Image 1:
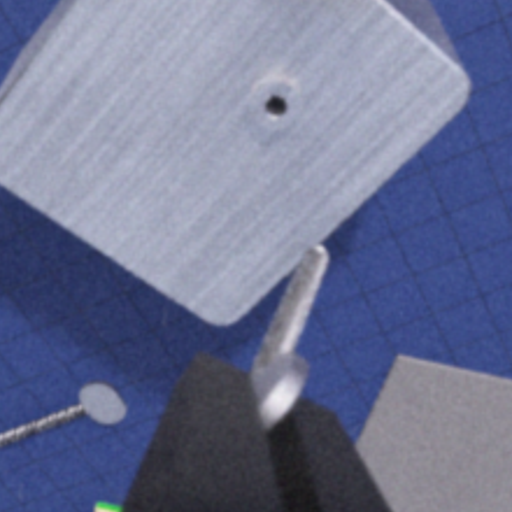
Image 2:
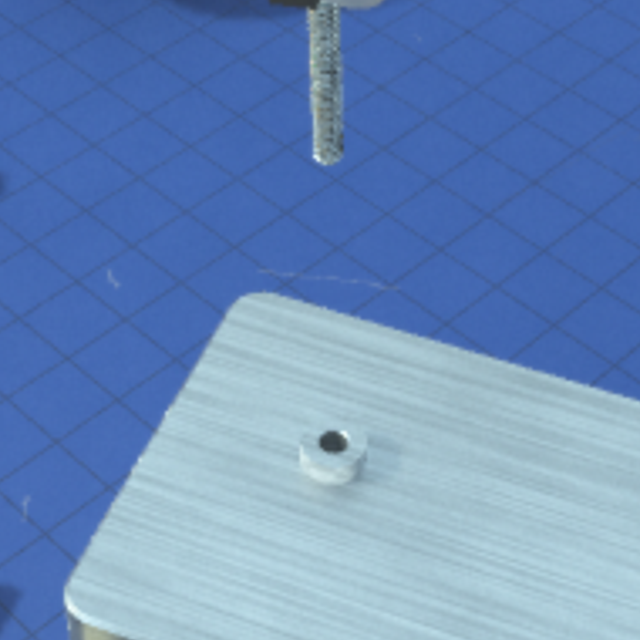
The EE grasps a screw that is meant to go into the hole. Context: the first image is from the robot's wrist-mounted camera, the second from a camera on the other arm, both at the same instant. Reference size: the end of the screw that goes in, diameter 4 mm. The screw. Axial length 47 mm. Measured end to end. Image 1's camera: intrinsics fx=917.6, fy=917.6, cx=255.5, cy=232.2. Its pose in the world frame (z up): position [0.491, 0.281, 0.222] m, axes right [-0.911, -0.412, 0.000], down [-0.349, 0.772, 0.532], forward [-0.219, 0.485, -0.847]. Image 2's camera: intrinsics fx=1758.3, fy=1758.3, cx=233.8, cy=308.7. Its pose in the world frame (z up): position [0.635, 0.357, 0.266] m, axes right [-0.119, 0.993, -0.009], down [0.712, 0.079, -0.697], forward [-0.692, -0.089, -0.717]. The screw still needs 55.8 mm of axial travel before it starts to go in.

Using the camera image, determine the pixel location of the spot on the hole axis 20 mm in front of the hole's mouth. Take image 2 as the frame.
[337, 355]
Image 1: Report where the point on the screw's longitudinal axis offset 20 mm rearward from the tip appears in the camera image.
[288, 322]
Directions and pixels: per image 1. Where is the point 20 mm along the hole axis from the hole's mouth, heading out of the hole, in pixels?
[278, 152]
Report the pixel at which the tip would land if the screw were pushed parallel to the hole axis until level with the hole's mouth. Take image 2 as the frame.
[318, 420]
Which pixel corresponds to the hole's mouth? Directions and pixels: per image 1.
[276, 106]
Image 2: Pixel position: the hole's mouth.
[333, 441]
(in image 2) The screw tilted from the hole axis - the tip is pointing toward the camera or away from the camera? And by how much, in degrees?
16° away
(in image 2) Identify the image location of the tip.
[328, 154]
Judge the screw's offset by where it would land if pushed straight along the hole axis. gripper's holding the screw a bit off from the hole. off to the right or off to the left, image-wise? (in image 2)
to the left
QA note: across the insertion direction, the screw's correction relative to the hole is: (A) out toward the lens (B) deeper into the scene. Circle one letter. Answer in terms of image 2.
A
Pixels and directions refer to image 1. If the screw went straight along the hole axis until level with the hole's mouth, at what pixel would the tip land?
[300, 102]
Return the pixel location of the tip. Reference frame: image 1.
[316, 256]
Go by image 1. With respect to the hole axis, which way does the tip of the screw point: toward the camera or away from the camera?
away
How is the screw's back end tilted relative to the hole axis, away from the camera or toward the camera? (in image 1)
toward
